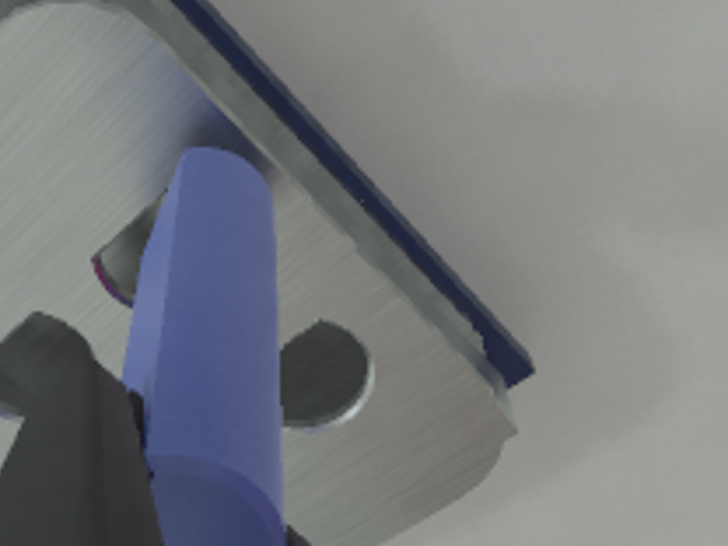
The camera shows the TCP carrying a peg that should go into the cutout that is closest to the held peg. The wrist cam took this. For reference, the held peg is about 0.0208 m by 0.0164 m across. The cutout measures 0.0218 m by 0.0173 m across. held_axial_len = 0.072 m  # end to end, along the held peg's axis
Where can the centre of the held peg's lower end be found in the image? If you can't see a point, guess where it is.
(201, 215)

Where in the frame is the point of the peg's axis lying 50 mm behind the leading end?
(184, 415)

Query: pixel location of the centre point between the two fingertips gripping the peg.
(175, 476)

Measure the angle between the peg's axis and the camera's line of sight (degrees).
25°

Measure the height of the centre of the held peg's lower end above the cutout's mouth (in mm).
5.1 mm

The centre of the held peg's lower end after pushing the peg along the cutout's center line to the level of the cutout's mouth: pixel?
(202, 199)

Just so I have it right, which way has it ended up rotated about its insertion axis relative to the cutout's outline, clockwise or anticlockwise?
Anticlockwise

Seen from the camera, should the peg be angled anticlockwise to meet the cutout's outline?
No

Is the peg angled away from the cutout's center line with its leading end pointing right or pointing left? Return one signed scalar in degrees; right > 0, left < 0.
1

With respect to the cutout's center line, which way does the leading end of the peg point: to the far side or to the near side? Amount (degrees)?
far side, 2°

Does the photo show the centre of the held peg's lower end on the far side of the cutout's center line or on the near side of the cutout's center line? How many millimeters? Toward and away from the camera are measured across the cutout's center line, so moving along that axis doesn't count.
near side, 9.0 mm

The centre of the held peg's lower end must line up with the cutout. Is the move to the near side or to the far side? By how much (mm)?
far side, 9.0 mm
